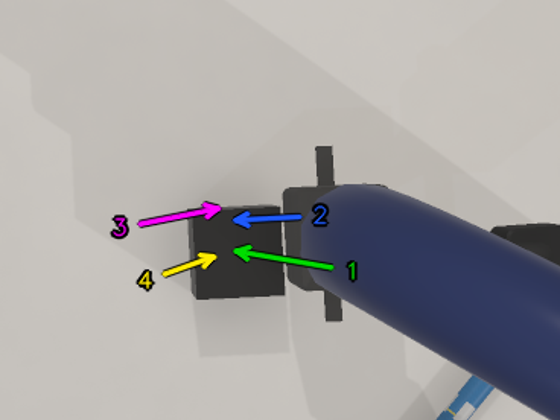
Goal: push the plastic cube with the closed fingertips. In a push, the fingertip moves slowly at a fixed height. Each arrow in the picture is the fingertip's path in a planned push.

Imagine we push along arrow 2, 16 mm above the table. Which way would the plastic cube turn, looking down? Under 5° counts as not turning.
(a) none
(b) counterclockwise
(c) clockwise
b
